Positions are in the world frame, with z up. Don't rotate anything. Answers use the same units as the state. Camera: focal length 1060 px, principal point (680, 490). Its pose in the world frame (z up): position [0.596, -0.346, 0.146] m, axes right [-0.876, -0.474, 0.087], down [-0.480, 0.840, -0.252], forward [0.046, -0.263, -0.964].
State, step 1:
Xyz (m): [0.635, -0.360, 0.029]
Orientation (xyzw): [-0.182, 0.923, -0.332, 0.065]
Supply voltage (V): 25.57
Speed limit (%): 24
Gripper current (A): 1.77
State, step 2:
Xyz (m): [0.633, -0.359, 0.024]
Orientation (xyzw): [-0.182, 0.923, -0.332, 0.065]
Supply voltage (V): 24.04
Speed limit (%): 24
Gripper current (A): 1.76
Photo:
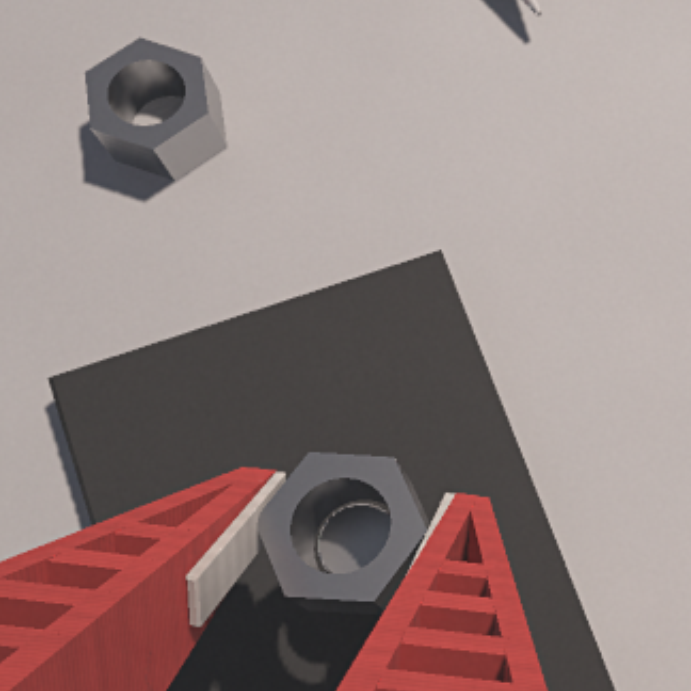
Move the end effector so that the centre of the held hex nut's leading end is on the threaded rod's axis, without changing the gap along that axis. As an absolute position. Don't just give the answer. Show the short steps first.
Now at [0.633, -0.359, 0.024]
Move by [0.001, 0.000, 0.000]
x: 0.633 + 0.001 = 0.634
y: -0.359 + 0.000 = -0.359
z: 0.024 + 0.000 = 0.024
=> [0.634, -0.359, 0.024]
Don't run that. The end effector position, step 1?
[0.635, -0.360, 0.029]
